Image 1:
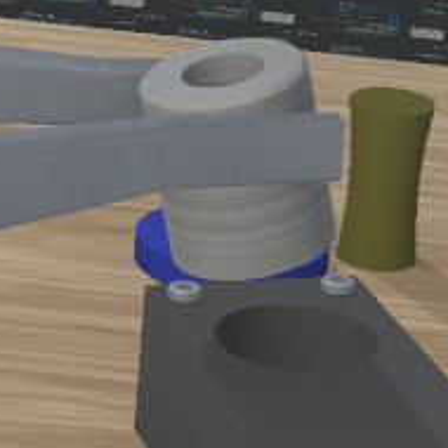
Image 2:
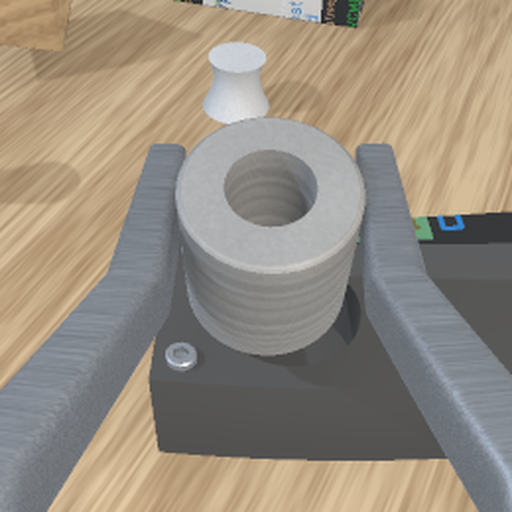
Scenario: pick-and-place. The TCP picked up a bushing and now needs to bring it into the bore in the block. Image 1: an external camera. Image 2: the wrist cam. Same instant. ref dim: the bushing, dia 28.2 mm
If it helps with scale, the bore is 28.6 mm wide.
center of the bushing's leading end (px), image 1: (254, 241)
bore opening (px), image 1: (297, 337)
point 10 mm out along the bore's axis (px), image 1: (302, 283)
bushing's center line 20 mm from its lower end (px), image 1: (234, 134)
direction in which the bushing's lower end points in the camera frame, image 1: [0.14, 0.88, 0.45]
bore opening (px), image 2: (289, 309)
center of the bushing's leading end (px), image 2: (266, 283)
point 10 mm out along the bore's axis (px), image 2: (292, 276)
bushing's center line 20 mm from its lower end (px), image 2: (268, 227)
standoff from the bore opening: 16 mm
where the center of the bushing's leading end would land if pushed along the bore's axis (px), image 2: (263, 337)
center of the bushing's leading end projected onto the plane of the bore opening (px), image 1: (246, 328)
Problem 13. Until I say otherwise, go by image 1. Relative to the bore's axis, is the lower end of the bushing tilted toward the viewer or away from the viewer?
away
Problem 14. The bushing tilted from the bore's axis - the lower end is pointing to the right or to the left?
right
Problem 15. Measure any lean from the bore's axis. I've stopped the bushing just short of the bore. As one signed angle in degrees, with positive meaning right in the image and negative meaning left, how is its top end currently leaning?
-14°
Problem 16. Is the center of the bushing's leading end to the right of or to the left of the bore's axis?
left
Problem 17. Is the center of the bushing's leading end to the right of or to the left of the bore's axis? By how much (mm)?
left, 9 mm
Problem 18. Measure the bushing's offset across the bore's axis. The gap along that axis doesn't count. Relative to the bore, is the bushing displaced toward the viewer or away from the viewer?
Away from the viewer
